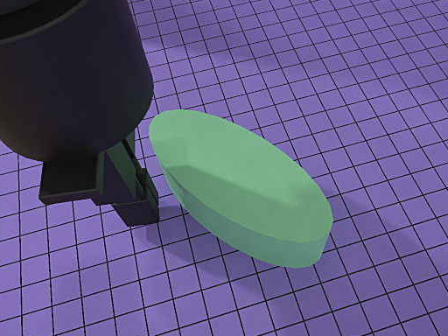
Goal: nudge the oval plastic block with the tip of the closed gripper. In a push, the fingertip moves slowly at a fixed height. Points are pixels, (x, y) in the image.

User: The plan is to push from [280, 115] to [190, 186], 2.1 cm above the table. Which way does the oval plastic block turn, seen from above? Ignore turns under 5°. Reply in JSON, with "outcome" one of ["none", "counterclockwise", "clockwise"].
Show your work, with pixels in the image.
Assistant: In the image, it goes mostly left.
The center of mass is at [236, 187].
The push's line passes above the center of mass.
Pushing left, above the center of mass, turns it counterclockwise.
Answer: {"outcome": "counterclockwise"}
